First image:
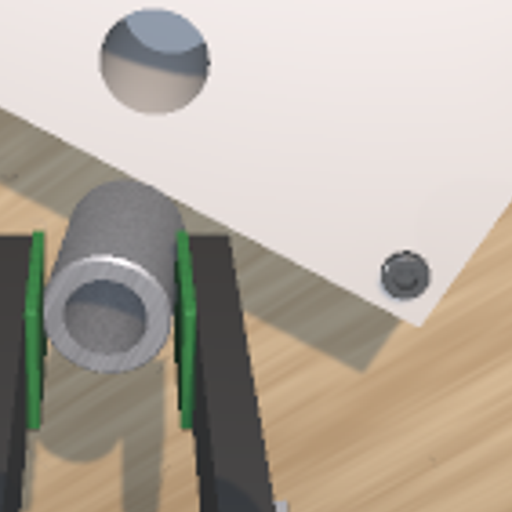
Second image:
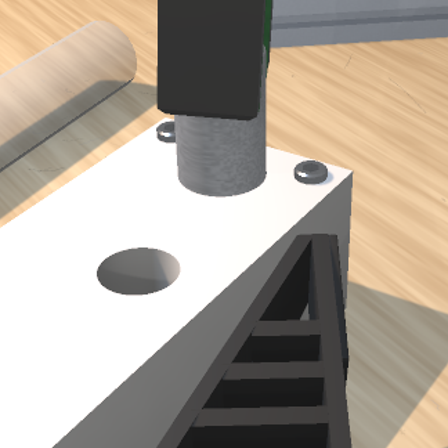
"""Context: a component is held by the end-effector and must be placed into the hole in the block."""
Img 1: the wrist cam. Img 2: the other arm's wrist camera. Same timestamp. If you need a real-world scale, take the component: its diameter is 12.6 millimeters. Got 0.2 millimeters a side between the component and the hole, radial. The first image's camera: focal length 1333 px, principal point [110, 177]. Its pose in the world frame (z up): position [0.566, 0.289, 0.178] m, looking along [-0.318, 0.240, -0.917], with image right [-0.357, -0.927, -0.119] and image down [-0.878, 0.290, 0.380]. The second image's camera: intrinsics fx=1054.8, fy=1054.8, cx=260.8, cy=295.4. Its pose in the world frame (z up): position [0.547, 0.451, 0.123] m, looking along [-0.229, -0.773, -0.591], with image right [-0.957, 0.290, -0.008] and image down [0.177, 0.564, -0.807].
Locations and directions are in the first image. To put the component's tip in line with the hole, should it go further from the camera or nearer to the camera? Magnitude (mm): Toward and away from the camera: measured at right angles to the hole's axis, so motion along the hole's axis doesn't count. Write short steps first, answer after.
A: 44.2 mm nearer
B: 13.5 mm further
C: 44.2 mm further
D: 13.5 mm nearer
The first image: tip at [127, 233], hole at [154, 62]
The second image: tip at [222, 174], hole at [138, 270]
Let g be the gap along the axis, d the offset away from the first image's camera, and s the offset to the right in the first image
s ≈ 2.1 mm
In the first image it looks 18.4 mm out along the axis: 0.31 g + 0.95 d - 0.02 s = 18.4
In the second image it looks 12.6 mm out along the axis: 0.82 g - 0.25 d + 0.51 s = 12.6
Solving: g = 18.2 mm, d = 13.5 mm
So: D

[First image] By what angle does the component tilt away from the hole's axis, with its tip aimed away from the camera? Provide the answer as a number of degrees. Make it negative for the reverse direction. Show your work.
Tip at [127, 233]
10 mm back along its center line: [116, 275]
If it were straight, that would be at [116, 275]
The difference has a component of 0.0 px further from the camera
At about 8.84 px/mm, that's 0.0 / 8.84 = 0.0 mm
Its back end leans asin(0.0 / 10) = 0° that way
So: 0
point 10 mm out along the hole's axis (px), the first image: [146, 90]
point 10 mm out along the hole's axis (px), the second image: [133, 215]
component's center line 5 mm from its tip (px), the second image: [221, 142]
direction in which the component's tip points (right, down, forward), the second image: [0.01, 0.81, 0.59]
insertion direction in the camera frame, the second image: [0.01, 0.81, 0.59]
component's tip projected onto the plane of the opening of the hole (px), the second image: [225, 278]
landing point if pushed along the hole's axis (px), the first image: [143, 170]

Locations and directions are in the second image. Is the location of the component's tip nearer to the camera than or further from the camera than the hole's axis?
nearer
